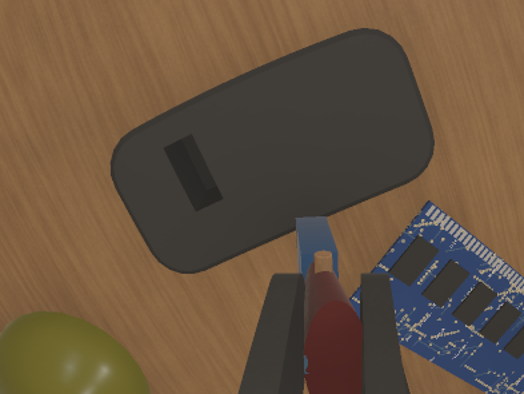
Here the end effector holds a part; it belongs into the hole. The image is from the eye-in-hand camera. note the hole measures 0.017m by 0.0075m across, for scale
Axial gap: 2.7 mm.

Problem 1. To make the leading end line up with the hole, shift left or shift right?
left
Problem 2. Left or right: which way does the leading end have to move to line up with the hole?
left
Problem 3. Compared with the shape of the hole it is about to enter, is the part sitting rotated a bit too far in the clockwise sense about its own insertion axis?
Yes
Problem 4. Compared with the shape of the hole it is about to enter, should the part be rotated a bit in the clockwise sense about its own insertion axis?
No
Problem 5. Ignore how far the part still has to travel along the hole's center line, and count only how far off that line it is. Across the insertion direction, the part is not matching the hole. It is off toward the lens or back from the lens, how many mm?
Back from the lens, 13.6 mm.
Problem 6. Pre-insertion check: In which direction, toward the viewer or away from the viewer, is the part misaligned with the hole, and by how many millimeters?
Away from the viewer, 13.6 mm
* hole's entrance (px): [193, 173]
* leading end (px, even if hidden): [311, 248]
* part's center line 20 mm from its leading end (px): [319, 286]
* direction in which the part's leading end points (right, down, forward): [-0.16, -0.42, 0.90]
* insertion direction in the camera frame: [-0.16, -0.42, 0.90]
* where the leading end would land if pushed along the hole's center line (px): [310, 244]
